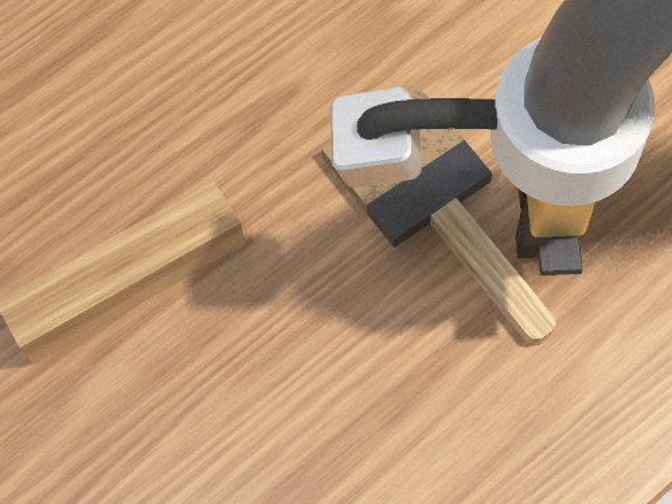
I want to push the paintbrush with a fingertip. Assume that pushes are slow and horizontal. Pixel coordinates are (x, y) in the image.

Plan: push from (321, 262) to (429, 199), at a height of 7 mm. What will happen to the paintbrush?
It slides along with almost no turn.
